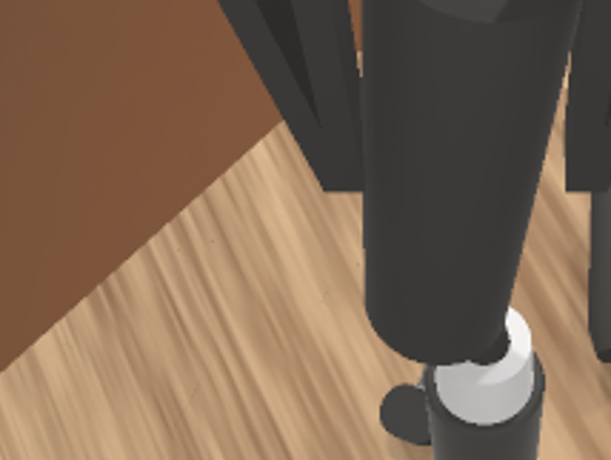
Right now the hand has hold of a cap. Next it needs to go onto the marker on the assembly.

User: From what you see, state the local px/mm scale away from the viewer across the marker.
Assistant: 7.5
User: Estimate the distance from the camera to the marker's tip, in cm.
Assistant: 11.5 cm
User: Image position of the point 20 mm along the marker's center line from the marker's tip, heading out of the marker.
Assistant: (482, 186)
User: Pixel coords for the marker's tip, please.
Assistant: (483, 313)
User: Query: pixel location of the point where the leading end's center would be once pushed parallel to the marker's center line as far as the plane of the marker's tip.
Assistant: (437, 322)
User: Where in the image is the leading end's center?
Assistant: (436, 302)
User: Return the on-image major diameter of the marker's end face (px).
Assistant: 33 px
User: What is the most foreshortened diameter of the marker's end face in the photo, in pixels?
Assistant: 29 px
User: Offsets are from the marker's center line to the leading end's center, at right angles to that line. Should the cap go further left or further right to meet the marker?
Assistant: right
